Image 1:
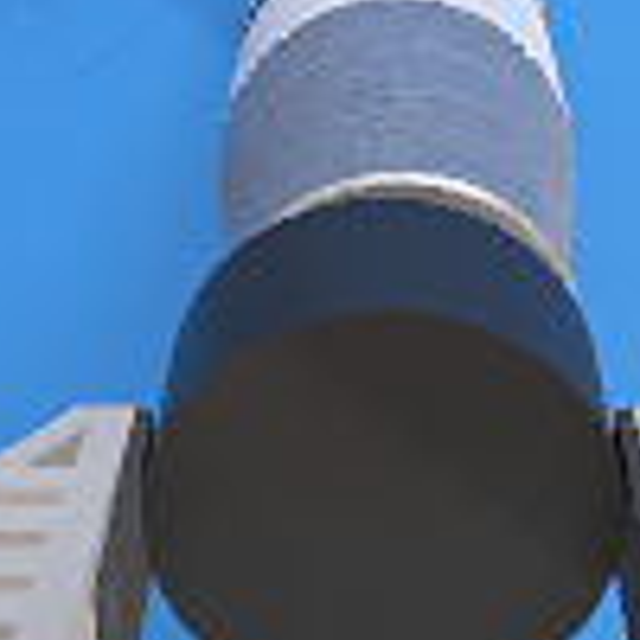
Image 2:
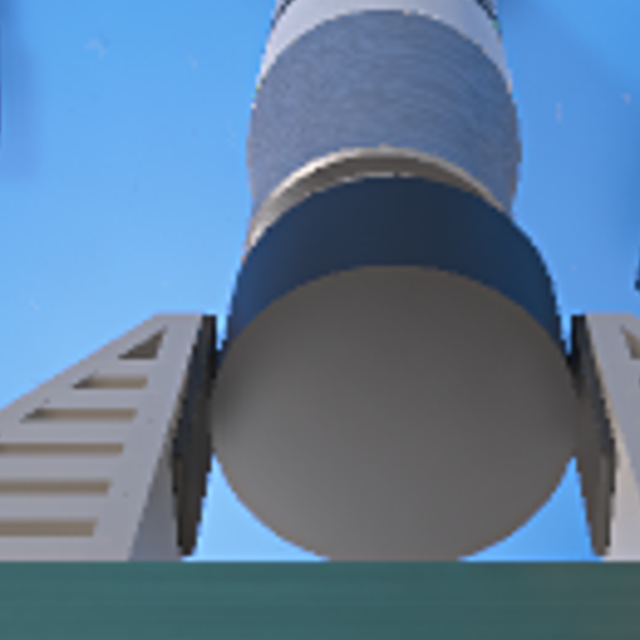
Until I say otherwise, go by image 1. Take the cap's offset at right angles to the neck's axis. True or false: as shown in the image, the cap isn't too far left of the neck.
False
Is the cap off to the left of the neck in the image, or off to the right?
It's off to the left.
